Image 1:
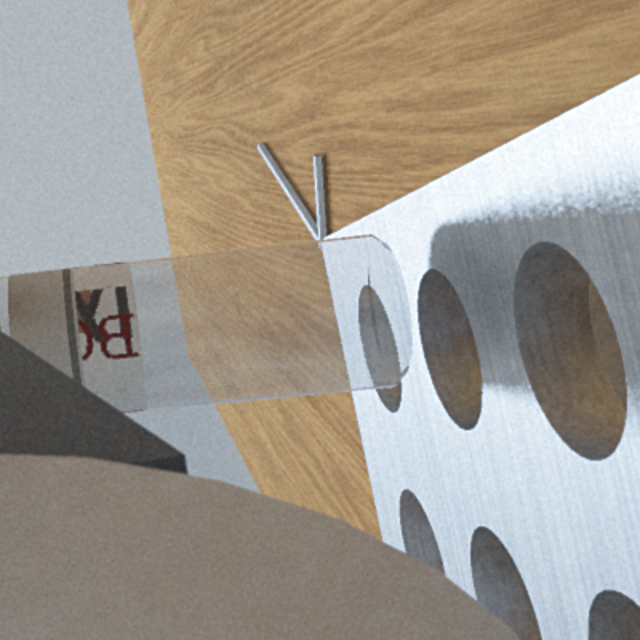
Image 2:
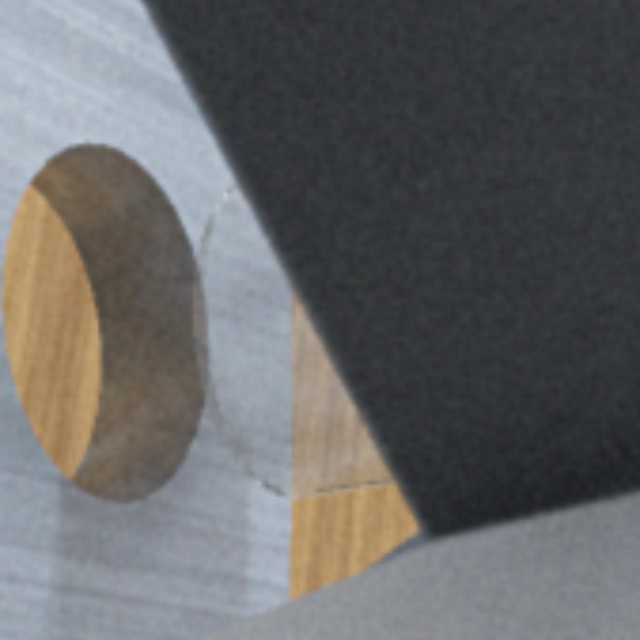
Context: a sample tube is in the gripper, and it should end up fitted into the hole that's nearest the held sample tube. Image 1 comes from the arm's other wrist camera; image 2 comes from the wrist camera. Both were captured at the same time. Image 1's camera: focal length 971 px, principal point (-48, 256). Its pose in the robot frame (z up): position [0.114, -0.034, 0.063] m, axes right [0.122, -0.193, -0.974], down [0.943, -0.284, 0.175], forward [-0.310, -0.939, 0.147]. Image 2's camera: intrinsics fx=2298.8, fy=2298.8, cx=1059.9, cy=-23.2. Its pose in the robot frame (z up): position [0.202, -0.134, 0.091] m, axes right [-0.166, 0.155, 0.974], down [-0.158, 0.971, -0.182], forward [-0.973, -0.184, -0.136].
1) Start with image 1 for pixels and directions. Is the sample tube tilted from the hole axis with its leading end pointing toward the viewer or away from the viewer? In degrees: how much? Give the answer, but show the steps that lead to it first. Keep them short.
If it were straight, the sample tube would be seen about 75° from end-on
It's seen about 75° from end-on
Its back end leans 75 - 75 = 0°
=> 0 degrees

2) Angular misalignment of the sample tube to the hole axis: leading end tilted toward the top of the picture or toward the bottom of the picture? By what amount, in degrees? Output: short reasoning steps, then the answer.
Leading end at (388, 309)
30 mm back along its center line: (110, 338)
If it were straight, that would be at (112, 353)
The difference has a component of 15.5 px toward the top of the picture
At about 8.91 px/mm, that's 15.5 / 8.91 = 1.7 mm
Its back end leans asin(1.7 / 30) = 3° that way, so its leading end points toward the bottom of the picture
=> Down, 3 degrees
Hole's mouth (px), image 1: (447, 348)
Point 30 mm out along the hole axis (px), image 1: (166, 392)
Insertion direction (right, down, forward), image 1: [0.97, -0.17, -0.15]
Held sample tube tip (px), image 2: (265, 332)
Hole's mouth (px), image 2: (113, 320)
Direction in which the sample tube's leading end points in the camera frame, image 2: [-0.98, 0.16, 0.08]
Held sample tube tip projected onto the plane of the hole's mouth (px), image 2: (171, 349)
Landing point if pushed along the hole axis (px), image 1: (438, 301)
